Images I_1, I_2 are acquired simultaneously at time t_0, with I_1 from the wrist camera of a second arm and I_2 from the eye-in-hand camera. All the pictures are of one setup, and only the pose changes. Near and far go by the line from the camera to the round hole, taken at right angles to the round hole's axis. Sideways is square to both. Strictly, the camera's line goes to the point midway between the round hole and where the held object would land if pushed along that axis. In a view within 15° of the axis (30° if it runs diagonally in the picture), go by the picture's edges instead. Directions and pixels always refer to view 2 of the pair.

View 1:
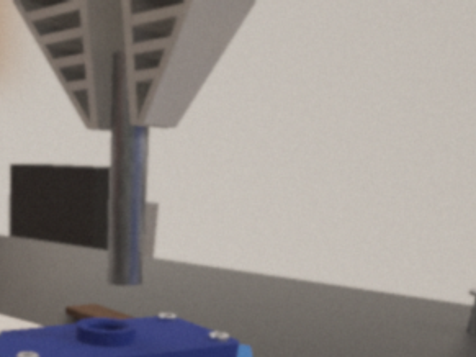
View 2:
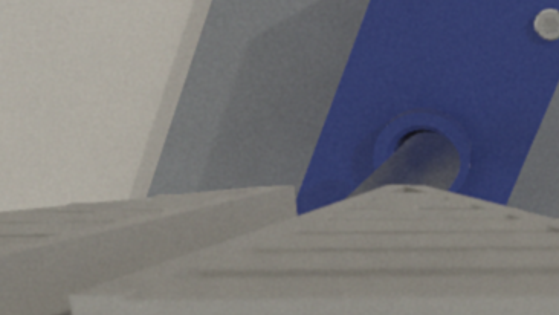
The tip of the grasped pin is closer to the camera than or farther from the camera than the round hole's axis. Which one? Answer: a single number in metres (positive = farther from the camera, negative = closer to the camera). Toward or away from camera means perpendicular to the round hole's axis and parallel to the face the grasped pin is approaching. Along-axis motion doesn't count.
-0.004
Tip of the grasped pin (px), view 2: (429, 162)
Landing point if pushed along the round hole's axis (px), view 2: (439, 142)

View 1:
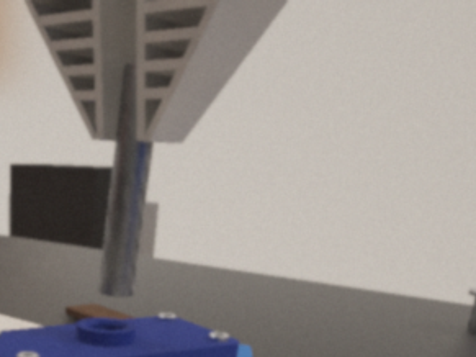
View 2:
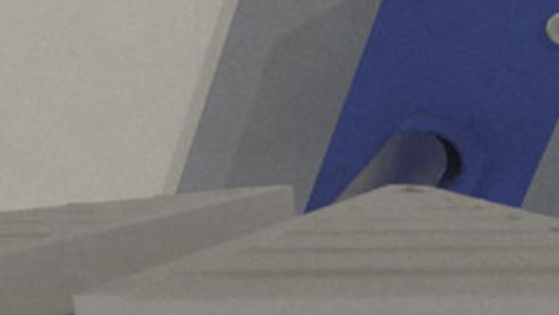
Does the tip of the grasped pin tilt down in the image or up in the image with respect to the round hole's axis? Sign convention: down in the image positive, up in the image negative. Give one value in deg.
0
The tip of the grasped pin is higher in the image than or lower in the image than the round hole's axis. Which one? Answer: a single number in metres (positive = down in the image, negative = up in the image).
-0.004
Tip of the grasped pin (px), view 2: (415, 158)
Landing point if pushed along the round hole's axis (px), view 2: (427, 144)

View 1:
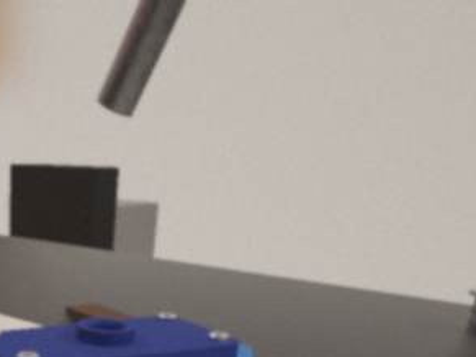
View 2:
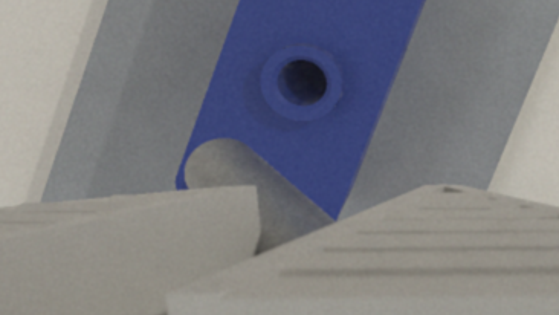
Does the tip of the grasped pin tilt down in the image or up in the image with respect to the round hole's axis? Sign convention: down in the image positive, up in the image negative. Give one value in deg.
-1
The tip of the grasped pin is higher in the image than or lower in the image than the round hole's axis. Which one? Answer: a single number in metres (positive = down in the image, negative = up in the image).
+0.004
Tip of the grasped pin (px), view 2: (222, 170)
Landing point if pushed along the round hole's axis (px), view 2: (302, 99)

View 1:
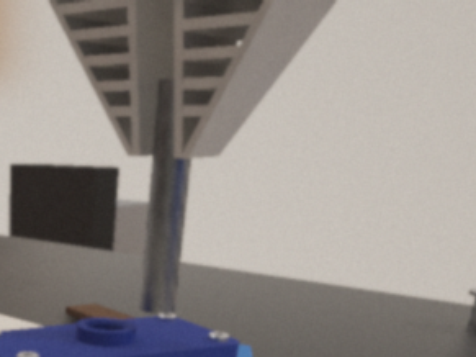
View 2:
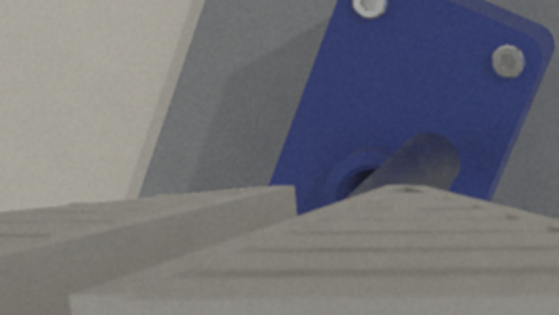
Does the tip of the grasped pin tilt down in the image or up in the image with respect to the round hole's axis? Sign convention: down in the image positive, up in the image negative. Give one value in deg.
-2
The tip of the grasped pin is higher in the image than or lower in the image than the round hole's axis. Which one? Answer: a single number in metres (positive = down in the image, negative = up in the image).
-0.008
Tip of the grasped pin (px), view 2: (429, 162)
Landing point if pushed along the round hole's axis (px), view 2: (436, 154)

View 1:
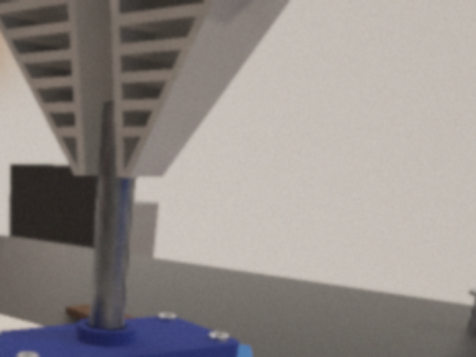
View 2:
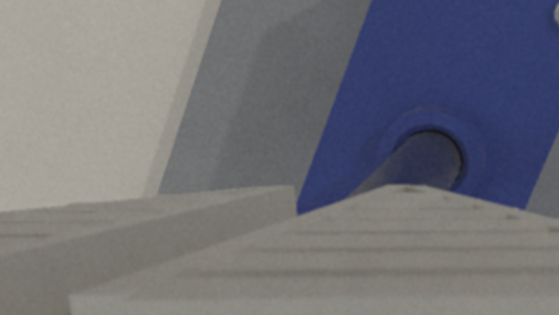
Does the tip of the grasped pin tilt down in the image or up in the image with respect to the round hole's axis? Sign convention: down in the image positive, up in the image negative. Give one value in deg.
0
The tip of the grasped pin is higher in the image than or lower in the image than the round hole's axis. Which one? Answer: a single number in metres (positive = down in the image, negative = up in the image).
0.000
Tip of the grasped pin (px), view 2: (429, 162)
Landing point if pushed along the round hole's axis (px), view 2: (429, 161)
